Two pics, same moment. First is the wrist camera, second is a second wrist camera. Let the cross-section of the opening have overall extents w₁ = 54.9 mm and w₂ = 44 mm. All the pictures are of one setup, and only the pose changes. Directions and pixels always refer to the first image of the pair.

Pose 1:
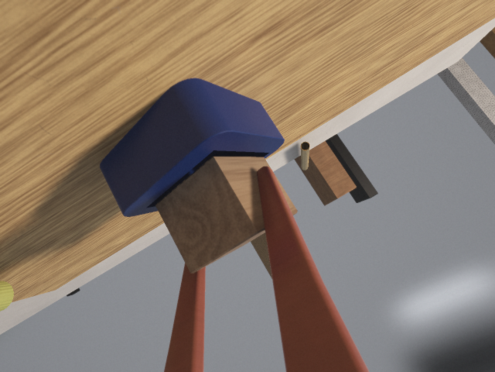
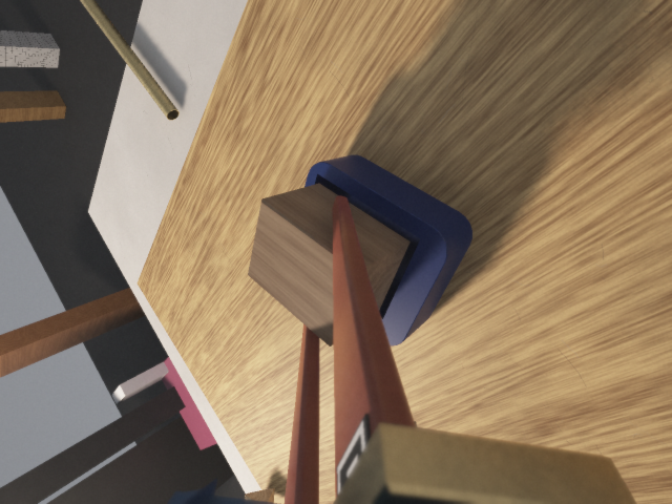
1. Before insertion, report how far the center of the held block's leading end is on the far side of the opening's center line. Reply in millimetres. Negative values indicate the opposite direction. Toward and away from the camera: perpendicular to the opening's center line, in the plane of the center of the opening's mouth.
0

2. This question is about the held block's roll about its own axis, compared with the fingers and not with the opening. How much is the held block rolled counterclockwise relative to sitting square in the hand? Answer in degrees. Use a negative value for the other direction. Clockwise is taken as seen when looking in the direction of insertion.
0

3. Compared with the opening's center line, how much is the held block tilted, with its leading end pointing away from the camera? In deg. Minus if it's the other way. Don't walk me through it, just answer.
0

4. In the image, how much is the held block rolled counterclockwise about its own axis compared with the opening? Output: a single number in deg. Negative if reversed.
0

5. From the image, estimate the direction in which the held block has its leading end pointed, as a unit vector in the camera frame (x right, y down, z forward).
[-0.50, -0.84, 0.20]

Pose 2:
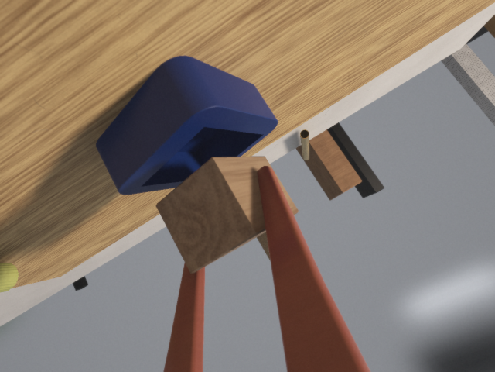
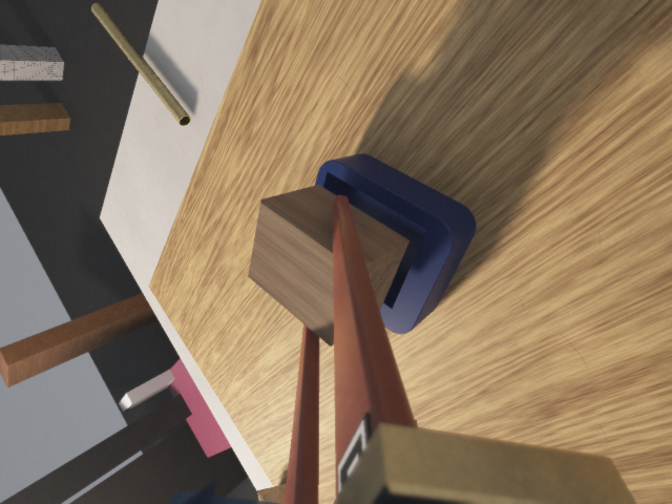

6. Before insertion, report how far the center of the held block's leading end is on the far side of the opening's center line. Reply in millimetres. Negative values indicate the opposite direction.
-1

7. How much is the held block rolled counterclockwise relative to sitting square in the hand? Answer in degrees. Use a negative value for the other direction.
1

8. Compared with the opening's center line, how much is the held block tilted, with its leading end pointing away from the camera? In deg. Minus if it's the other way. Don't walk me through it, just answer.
0

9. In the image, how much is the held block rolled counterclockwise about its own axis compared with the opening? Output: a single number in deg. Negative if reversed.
0

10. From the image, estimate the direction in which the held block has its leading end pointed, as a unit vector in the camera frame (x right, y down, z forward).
[-0.50, -0.85, 0.19]

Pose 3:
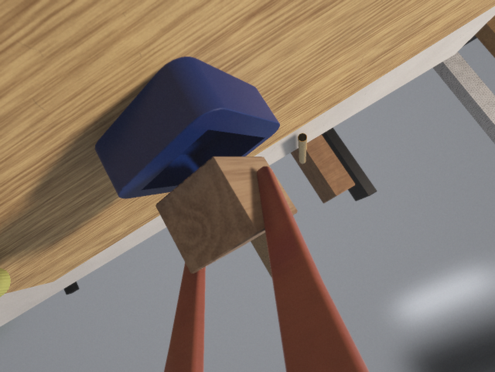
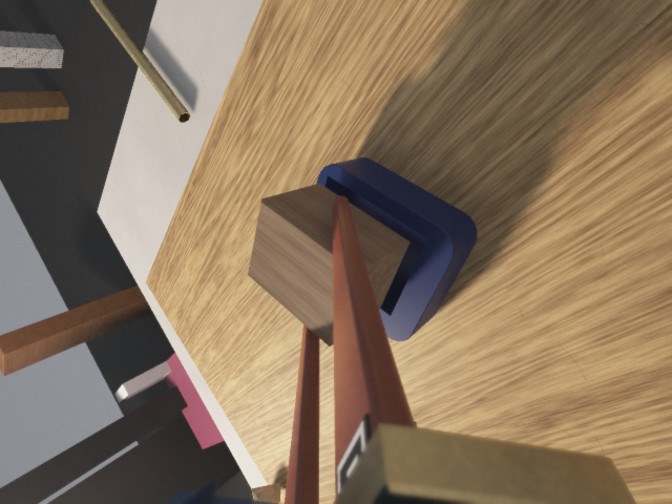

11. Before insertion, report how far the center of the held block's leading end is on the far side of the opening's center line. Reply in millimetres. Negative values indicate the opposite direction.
1

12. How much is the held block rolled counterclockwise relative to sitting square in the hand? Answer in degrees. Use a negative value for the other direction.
0

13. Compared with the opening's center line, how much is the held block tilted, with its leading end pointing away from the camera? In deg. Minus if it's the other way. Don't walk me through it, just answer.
0

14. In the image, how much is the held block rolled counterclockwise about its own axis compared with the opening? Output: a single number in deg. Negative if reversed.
0

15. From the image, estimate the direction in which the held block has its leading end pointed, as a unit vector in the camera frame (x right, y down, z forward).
[-0.50, -0.84, 0.19]

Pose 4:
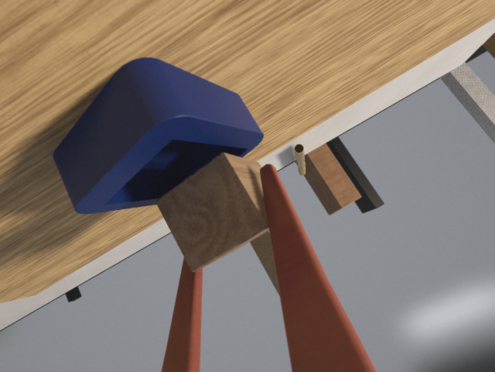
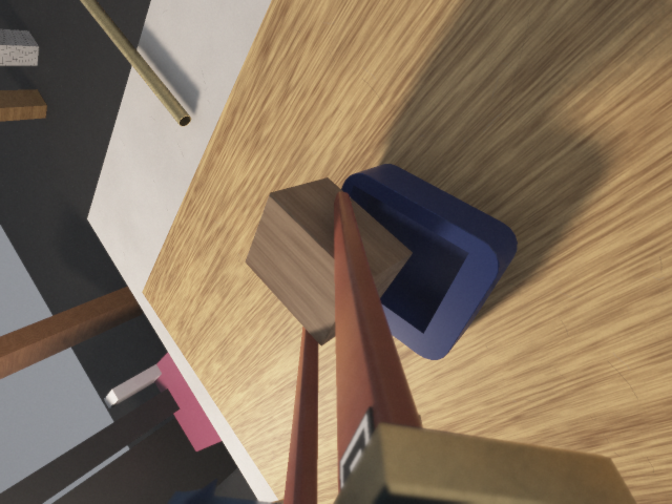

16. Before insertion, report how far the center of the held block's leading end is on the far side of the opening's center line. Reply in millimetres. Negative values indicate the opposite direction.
14

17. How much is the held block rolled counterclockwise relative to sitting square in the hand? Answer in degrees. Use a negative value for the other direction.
-10

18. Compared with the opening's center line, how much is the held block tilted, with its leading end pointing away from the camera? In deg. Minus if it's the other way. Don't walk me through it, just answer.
-2

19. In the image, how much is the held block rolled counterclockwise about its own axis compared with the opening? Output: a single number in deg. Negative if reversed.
-10

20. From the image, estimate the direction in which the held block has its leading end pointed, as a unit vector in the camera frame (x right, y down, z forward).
[-0.50, -0.84, 0.20]

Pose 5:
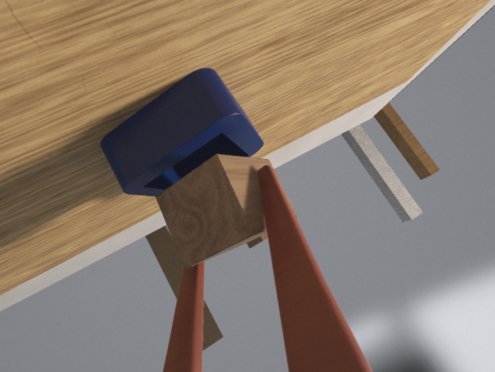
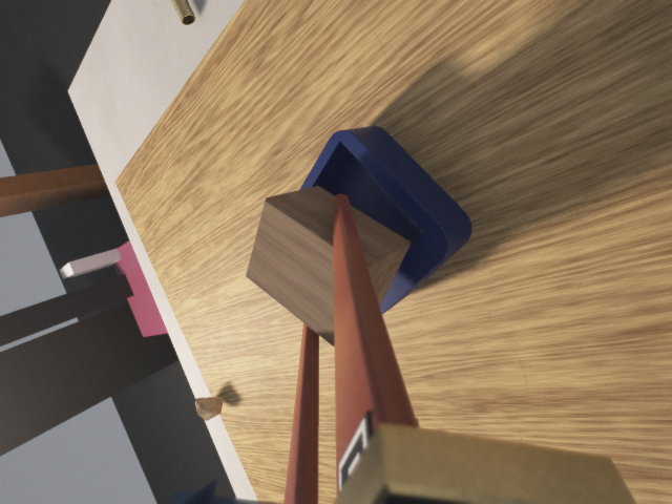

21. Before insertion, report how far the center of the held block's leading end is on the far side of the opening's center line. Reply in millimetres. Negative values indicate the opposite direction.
-11

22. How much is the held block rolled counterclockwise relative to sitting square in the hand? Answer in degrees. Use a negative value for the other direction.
0

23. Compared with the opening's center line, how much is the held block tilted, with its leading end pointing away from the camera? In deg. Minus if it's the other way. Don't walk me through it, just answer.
0

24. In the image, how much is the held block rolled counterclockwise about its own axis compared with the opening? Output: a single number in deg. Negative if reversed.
17

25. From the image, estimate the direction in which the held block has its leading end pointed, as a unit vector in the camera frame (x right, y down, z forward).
[-0.42, -0.89, 0.21]
